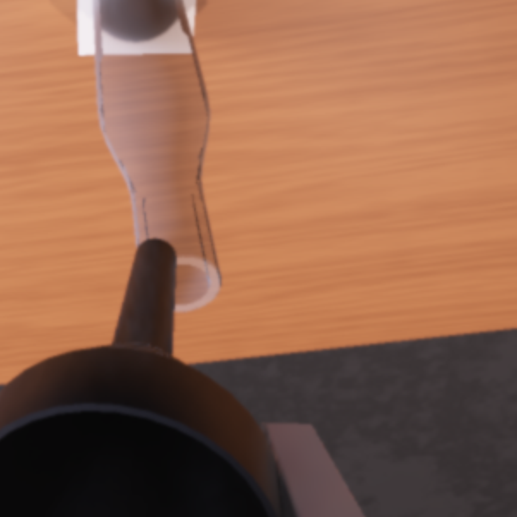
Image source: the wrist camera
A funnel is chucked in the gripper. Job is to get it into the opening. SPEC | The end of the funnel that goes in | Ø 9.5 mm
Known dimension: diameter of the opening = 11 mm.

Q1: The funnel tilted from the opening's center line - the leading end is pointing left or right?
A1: right

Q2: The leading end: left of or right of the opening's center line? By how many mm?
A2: left, 3.9 mm

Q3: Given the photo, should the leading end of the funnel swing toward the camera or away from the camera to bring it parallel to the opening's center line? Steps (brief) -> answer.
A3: If it were straight, the funnel would be seen about 45° from end-on
It's seen about 28° from end-on
Its rear end leans 45 - 28 = 17° toward the camera, so its leading end points away from the camera
Answer: toward

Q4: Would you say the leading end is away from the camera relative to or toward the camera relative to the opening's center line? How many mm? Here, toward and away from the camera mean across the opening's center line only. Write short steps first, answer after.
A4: Leading end at (155, 256), opening at (181, 285)
Gap along the axis ≈ 1.4 mm
Pushed straight in, it lands at (155, 251)
Its miss has a component of 36.6 px toward the camera
Scale that way ≈ 3.81 px/mm
Offset = 36.6 / 3.81 = 9.6 mm
Answer: toward, 9.6 mm
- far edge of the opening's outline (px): (183, 304)
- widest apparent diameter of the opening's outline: 58 px
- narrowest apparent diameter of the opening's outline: 40 px
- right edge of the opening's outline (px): (210, 281)
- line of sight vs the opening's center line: 47 deg
